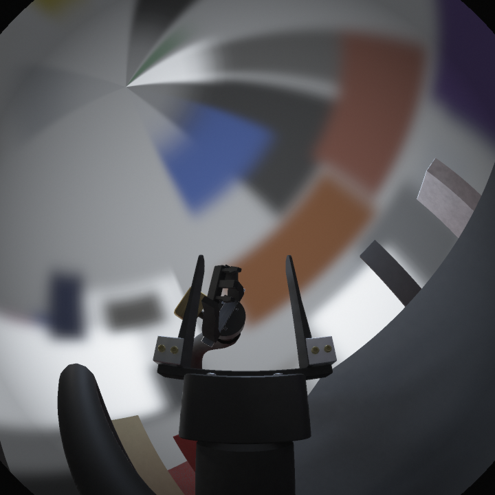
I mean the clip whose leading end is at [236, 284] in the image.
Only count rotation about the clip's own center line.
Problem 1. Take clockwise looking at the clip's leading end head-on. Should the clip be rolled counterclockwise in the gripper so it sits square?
No
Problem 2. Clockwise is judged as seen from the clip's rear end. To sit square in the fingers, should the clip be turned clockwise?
No
